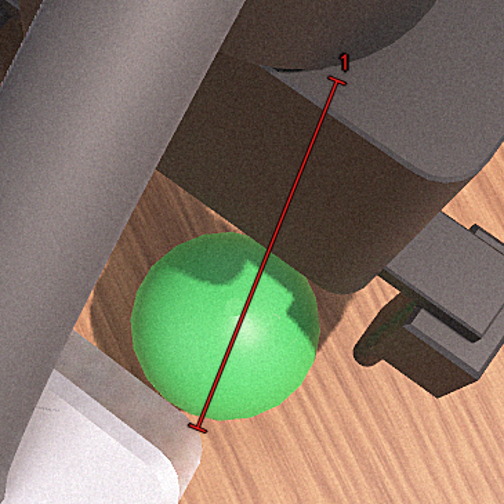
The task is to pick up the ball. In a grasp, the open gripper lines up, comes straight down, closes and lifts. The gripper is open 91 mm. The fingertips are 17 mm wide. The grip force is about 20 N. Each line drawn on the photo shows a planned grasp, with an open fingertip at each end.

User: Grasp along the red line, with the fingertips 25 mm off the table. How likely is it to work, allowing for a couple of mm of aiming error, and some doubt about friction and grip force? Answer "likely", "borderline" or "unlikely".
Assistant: likely
